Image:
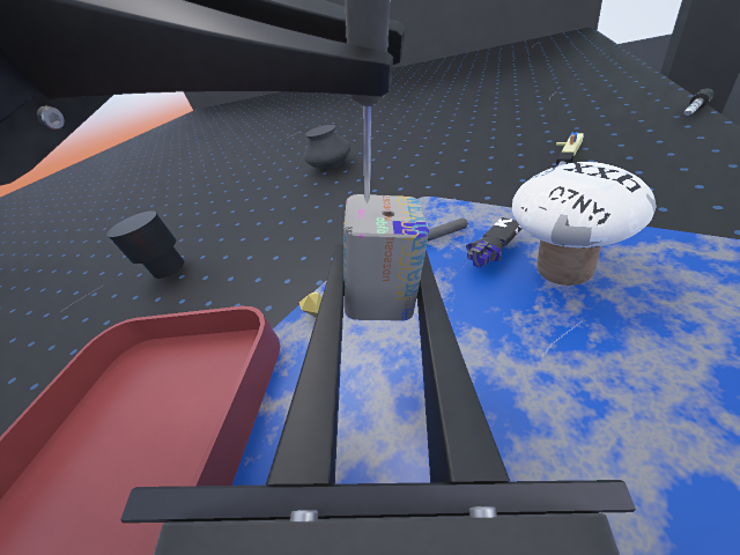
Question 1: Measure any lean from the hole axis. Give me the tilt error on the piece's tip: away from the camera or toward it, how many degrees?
Away from the camera, 21°

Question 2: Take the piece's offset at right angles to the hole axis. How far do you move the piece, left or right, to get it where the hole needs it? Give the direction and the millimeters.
7.1 mm right

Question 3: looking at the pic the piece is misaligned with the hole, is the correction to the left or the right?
to the right
